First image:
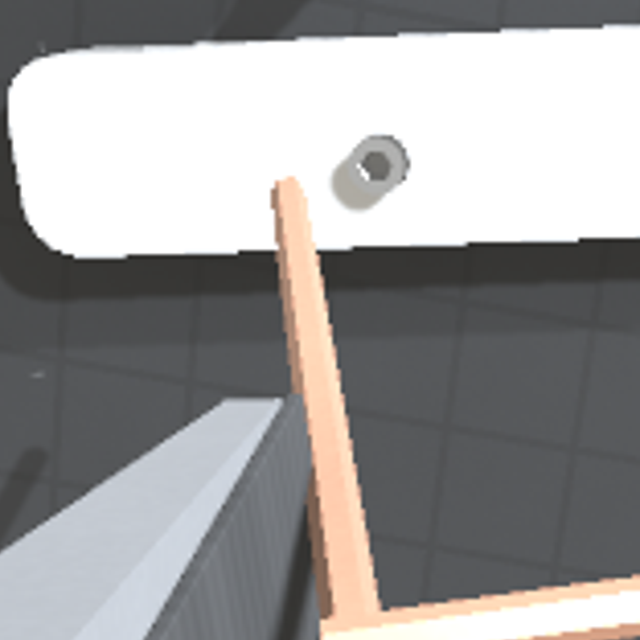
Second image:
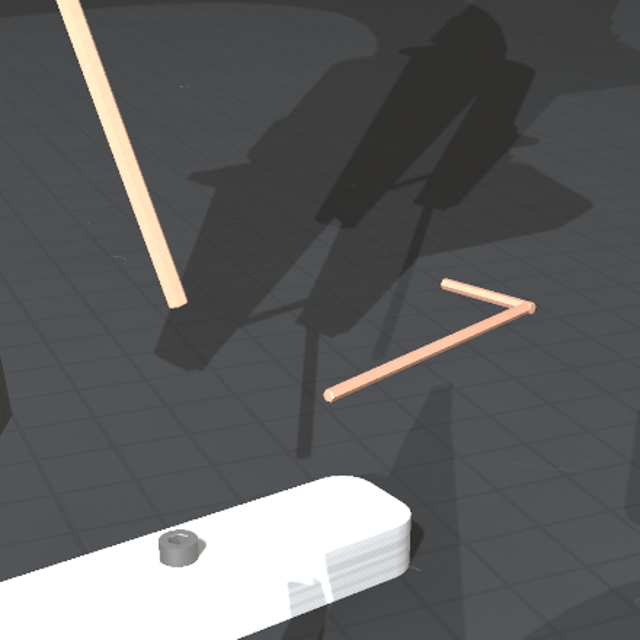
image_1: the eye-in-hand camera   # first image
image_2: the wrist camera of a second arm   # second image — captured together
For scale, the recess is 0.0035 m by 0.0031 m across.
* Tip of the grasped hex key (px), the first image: (287, 191)
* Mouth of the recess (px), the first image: (375, 166)
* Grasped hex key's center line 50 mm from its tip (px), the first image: (318, 403)
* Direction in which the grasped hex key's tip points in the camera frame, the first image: [-0.23, -0.47, 0.85]
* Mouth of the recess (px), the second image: (178, 539)
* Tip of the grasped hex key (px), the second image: (178, 304)
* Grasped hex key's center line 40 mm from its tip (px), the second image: (85, 47)
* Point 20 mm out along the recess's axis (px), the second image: (173, 430)
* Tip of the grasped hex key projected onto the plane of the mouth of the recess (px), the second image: (188, 548)
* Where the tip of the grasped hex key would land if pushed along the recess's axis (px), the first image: (373, 133)

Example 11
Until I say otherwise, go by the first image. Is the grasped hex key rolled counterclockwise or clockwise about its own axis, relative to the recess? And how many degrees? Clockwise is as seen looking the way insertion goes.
Unclear from this view: somewhere between 21 degrees clockwise and 8 degrees counterclockwise. A closer look or another angle would help.

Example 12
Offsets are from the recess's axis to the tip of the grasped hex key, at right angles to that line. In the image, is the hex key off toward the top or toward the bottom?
Top

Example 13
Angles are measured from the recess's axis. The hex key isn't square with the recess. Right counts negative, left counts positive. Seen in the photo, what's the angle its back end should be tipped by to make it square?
15°

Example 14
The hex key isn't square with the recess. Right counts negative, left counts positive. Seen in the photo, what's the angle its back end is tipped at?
-15°

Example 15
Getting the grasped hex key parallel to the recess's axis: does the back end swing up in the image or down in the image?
Up

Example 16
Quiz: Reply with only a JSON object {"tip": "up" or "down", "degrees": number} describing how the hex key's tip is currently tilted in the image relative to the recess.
{"tip": "up", "degrees": 8}
